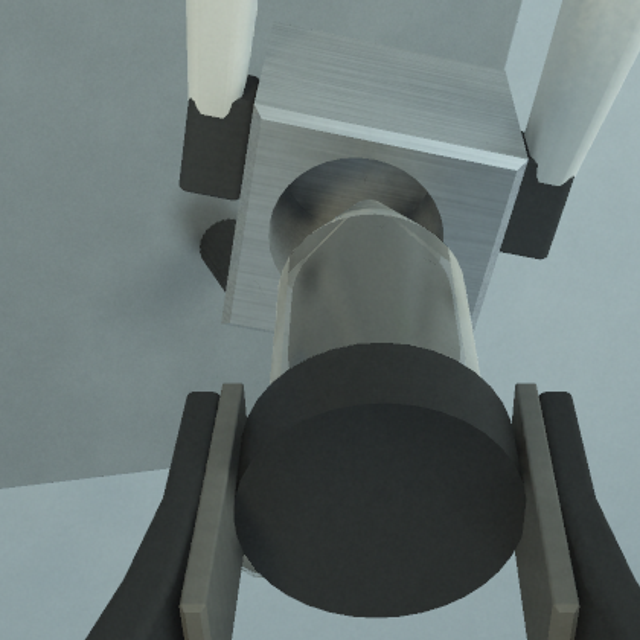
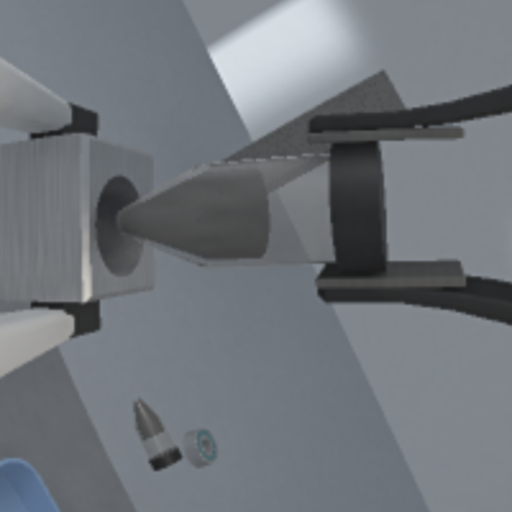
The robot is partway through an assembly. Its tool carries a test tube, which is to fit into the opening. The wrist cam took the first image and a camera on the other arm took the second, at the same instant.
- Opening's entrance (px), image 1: (356, 239)
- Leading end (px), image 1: (368, 218)
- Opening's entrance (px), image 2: (121, 226)
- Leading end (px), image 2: (122, 222)
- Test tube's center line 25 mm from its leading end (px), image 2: (217, 215)
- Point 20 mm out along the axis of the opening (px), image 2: (193, 223)
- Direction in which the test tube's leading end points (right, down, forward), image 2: [-0.97, 0.04, 0.22]
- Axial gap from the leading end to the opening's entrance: 3 mm
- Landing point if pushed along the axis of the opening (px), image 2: (111, 222)
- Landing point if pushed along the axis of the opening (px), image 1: (368, 208)
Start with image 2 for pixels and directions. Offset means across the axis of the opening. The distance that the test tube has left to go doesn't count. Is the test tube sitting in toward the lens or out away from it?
in
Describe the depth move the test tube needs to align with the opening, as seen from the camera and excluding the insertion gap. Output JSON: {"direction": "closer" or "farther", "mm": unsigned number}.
{"direction": "farther", "mm": 5}
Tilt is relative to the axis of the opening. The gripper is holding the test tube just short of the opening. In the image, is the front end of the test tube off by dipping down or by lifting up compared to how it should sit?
down
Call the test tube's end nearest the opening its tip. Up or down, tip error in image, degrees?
Down 2°
